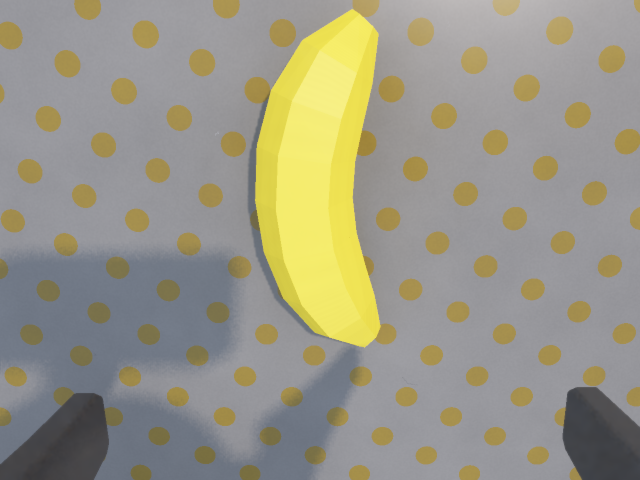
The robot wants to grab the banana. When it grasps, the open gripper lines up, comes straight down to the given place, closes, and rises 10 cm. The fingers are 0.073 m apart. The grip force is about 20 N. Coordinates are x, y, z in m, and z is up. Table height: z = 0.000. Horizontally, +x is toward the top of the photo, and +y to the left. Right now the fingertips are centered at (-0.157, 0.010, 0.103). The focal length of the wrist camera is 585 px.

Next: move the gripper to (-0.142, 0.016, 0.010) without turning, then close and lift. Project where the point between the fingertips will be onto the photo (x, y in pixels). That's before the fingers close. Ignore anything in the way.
(310, 199)

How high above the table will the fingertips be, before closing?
0.010 m

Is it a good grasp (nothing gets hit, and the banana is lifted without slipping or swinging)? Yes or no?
Yes
